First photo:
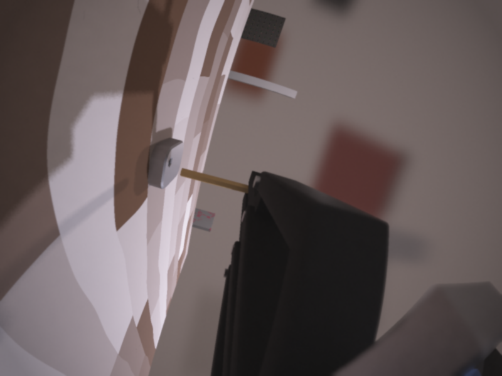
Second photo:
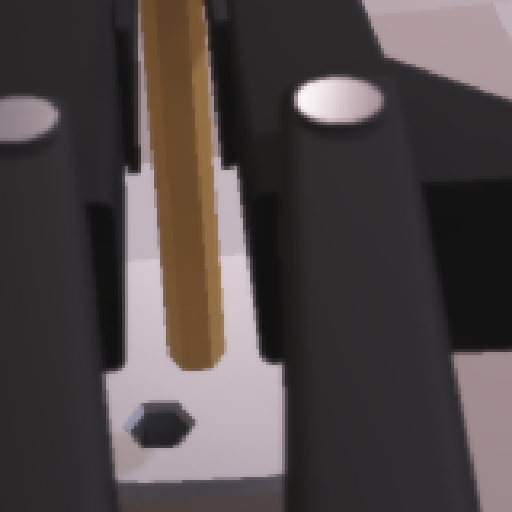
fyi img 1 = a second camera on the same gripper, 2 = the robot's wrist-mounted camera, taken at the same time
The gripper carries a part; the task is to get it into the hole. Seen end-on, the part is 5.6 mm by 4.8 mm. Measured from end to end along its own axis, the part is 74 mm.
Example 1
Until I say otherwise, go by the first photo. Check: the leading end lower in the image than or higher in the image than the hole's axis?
lower
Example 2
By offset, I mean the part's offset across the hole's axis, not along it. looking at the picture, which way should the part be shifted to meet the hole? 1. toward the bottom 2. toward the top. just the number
2
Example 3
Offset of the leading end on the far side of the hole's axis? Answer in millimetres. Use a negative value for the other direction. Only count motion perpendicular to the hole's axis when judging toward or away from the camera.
+1
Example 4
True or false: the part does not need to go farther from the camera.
True
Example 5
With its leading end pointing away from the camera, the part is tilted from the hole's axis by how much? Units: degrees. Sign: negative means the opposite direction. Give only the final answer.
-1
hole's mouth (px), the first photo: (170, 162)
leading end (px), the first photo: (181, 171)
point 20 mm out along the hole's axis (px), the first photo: (200, 170)
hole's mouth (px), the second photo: (159, 424)
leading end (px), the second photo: (197, 356)
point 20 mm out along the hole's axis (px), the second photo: (147, 256)
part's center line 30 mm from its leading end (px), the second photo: (176, 81)
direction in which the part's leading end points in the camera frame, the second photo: [0.08, 0.93, 0.36]
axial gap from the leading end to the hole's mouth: 8 mm
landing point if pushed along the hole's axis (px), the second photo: (201, 424)
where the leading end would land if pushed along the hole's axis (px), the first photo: (169, 168)
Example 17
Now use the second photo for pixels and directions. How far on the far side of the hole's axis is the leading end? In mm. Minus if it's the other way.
0
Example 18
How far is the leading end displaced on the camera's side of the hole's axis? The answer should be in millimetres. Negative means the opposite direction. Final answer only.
0
